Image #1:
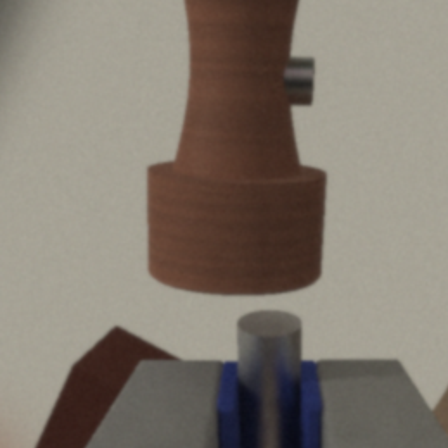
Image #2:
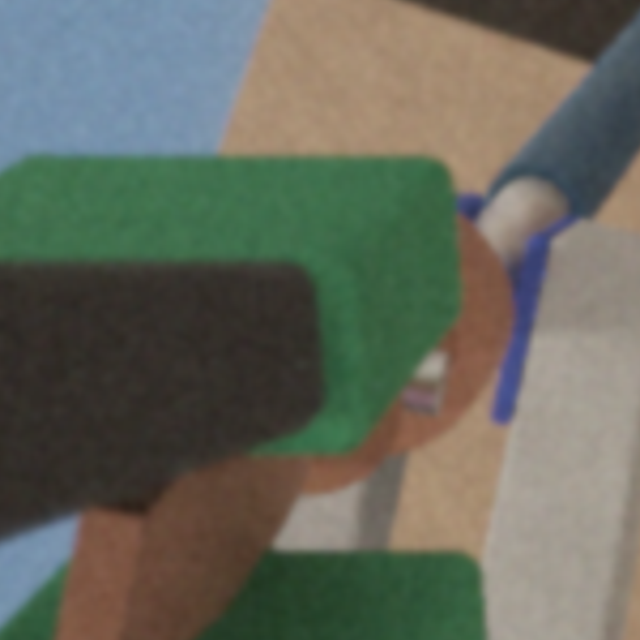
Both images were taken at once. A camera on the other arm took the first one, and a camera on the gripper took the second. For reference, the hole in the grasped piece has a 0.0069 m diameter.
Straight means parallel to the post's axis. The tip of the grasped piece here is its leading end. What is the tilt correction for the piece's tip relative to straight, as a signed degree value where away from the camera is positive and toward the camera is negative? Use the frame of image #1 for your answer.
+7°

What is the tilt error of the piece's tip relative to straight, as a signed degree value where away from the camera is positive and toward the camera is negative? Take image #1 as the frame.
-7°

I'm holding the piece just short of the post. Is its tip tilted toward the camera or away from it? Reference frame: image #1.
Toward the camera.

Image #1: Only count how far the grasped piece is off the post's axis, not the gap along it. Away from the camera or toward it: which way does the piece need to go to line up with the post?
toward

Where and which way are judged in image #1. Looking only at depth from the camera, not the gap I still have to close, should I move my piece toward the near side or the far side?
Toward the near side.

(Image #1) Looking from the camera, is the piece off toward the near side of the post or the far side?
Far side

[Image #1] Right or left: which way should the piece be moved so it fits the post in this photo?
right

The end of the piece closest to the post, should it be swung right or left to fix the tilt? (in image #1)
It should be swung right.
